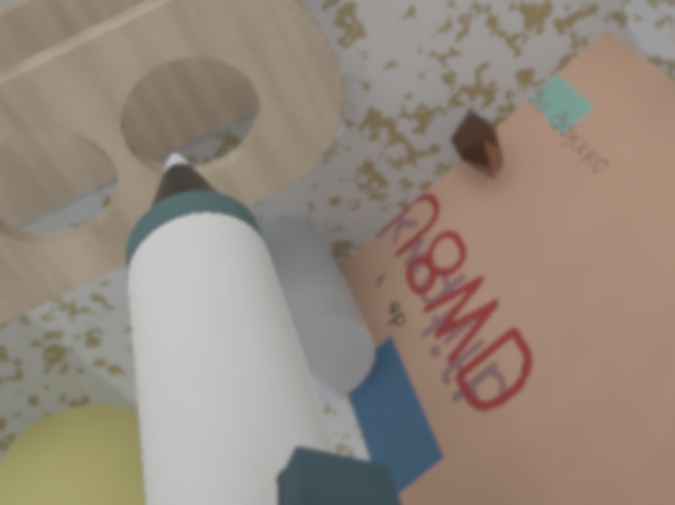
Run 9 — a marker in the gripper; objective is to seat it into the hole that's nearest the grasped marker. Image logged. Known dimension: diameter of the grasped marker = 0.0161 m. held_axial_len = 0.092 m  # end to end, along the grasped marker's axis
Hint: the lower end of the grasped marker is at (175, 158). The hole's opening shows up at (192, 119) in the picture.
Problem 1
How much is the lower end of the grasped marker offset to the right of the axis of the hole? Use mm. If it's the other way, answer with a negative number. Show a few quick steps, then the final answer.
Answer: Leading end at (175, 158), hole at (192, 119)
Gap along the axis ≈ 11.7 mm
Pushed straight in, it lands at (168, 114)
Its miss has a component of 22.7 px to the left
Scale that way ≈ 6.52 px/mm
Offset = 22.7 / 6.52 = 3.5 mm
Answer: -3.5
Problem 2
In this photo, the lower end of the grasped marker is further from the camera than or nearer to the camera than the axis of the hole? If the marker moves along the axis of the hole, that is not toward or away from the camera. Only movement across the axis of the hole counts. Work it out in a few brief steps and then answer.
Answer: Leading end at (175, 158), hole at (192, 119)
Gap along the axis ≈ 11.7 mm
Pushed straight in, it lands at (168, 114)
Its miss has a component of 9.5 px nearer to the camera
Scale that way ≈ 5.51 px/mm
Offset = 9.5 / 5.51 = 1.7 mm
Answer: nearer
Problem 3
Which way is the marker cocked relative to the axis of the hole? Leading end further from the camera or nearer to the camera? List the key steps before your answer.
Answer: Leading end at (175, 158)
50 mm back along its center line: (239, 462)
If it were straight, that would be at (232, 492)
The difference has a component of 25.4 px nearer to the camera
At about 7.69 px/mm, that's 25.4 / 7.69 = 3.3 mm
Its tail end leans asin(3.3 / 50) = 4° that way, so its leading end points further from the camera
Answer: further
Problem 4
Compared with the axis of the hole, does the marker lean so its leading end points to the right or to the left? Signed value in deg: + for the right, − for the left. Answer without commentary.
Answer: -1
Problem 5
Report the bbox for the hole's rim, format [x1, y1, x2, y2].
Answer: [121, 57, 261, 177]
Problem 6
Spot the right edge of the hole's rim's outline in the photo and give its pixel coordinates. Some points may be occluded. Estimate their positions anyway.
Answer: (260, 105)
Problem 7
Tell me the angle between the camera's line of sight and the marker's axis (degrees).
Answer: 31°
